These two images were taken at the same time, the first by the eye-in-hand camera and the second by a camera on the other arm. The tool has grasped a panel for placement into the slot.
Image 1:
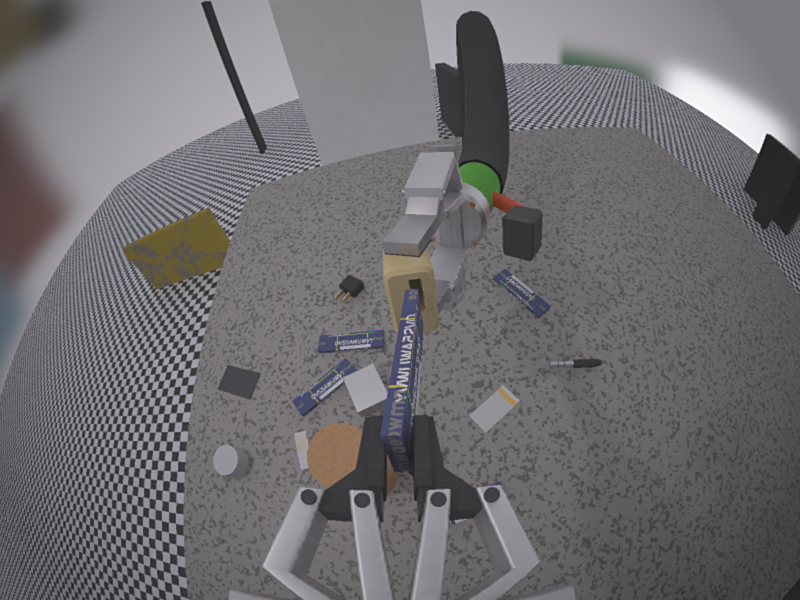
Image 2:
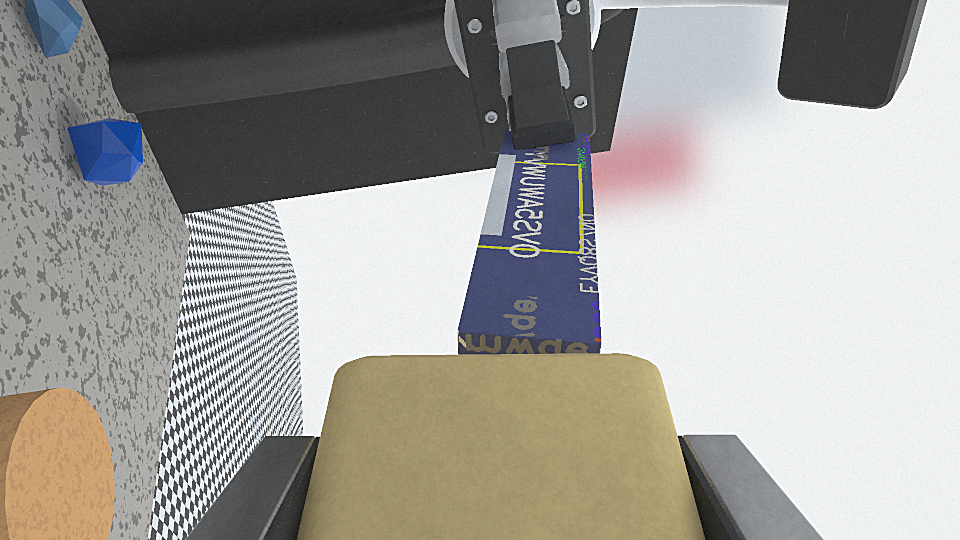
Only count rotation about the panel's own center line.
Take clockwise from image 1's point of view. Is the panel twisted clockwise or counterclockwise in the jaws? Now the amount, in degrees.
9.0 degrees counterclockwise
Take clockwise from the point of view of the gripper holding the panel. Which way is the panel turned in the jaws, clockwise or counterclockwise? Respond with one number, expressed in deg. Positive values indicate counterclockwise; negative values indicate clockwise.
9.0
